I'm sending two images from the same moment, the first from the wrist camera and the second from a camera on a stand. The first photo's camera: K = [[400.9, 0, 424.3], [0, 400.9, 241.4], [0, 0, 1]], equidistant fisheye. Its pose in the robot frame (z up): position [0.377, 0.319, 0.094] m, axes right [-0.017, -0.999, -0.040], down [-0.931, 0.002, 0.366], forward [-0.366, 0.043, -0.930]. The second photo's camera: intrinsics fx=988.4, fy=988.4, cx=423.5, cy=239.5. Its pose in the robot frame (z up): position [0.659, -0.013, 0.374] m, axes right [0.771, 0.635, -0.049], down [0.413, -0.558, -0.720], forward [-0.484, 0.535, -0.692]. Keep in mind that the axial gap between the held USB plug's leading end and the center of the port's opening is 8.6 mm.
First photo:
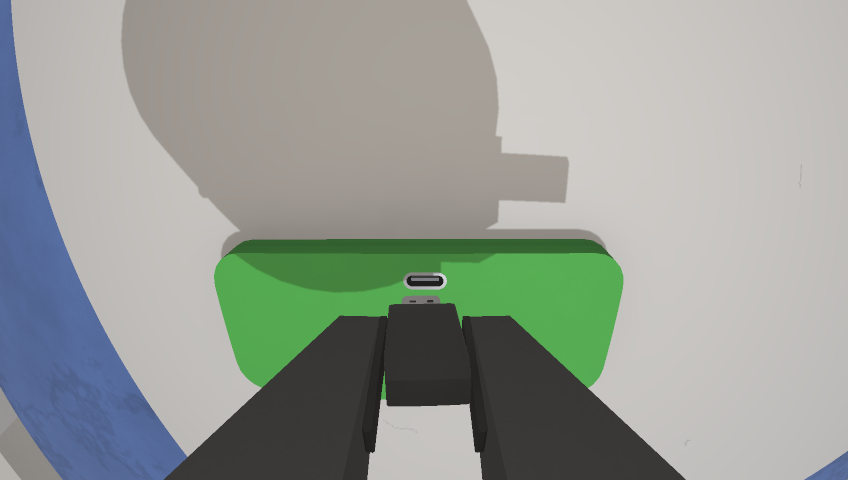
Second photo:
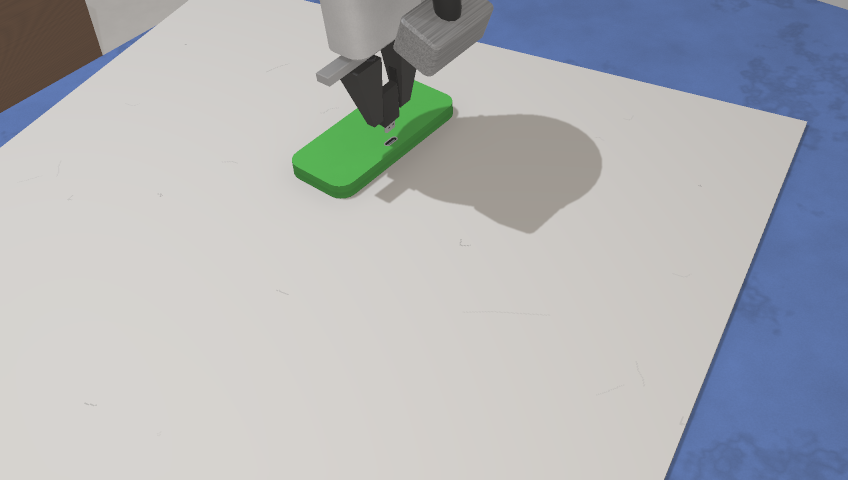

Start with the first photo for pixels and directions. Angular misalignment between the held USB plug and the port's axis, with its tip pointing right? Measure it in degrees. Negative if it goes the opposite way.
-4
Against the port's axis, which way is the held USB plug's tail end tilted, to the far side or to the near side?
near side
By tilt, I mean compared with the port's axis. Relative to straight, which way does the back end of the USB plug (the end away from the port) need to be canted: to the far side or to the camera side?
Far side
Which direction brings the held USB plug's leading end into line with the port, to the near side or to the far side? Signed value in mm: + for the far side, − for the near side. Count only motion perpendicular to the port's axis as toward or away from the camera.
-0.4
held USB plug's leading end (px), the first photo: (420, 300)
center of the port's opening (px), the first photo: (425, 281)
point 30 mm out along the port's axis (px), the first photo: (418, 360)
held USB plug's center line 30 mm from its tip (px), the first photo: (427, 381)
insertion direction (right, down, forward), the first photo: [0.04, -0.37, 0.93]
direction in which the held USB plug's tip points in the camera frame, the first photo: [-0.04, -0.27, 0.96]
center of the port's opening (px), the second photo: (390, 141)
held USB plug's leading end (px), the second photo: (389, 129)
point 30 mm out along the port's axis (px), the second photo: (387, 100)
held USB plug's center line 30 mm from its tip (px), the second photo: (387, 91)
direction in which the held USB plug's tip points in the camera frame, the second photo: [0.03, 0.63, 0.78]
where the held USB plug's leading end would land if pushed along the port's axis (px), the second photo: (391, 140)
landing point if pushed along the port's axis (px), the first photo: (422, 282)
